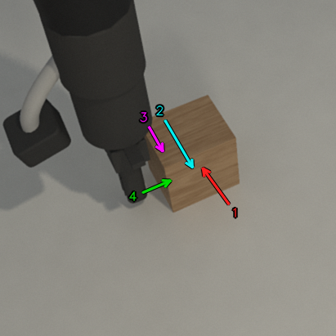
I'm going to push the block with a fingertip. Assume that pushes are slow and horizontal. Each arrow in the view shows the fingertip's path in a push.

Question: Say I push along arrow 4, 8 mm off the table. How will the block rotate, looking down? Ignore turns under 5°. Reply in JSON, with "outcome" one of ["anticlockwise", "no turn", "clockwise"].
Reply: {"outcome": "no turn"}
